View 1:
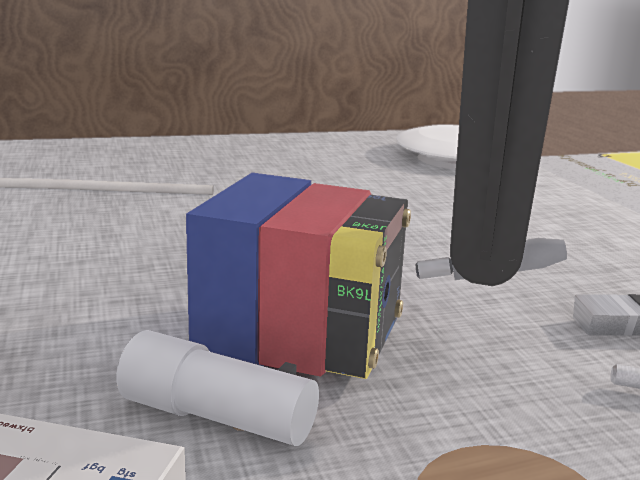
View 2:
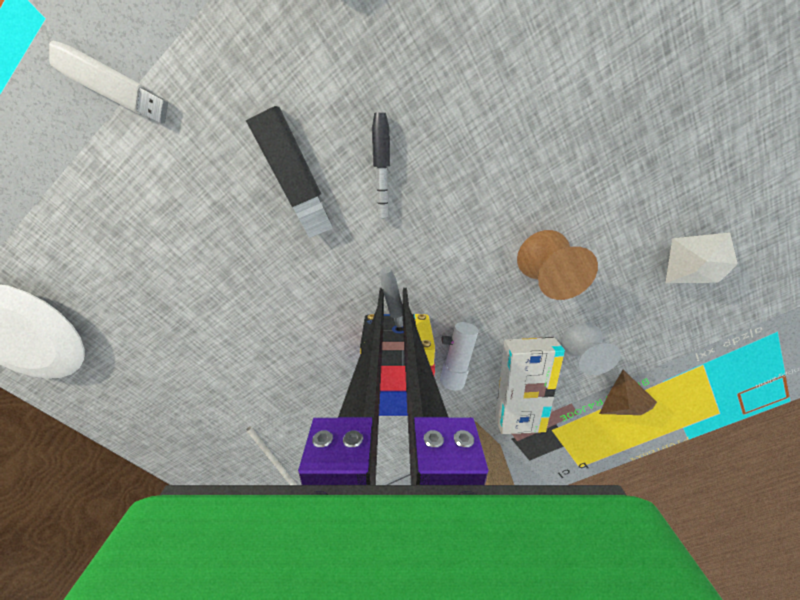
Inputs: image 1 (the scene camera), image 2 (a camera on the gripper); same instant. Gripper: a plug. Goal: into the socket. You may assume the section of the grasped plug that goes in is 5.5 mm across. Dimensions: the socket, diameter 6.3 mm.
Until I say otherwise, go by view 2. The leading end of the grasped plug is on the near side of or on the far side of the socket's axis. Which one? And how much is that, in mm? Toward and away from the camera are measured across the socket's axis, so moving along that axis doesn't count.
9 mm to the near side

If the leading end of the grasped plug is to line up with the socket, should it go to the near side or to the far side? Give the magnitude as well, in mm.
9 mm to the far side

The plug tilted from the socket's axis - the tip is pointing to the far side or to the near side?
Far side

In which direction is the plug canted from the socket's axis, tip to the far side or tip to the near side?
Far side

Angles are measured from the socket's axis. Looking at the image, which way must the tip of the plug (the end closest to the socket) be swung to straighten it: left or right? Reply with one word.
left

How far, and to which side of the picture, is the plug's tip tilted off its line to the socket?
11° to the right

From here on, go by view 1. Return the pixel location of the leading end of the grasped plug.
(416, 270)

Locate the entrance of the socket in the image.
(386, 291)

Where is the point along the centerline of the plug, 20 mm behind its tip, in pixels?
(482, 261)

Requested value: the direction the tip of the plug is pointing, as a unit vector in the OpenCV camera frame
[-0.98, 0.15, 0.15]

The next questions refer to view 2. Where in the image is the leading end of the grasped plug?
(400, 325)

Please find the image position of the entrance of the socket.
(399, 329)

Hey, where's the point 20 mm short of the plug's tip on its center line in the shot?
(394, 302)

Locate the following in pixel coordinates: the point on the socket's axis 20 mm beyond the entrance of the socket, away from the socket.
(399, 303)

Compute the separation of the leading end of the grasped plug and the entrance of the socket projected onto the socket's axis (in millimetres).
9

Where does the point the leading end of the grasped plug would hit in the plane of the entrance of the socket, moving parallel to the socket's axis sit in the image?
(399, 336)

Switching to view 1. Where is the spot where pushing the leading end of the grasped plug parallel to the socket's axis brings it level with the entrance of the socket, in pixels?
(388, 266)
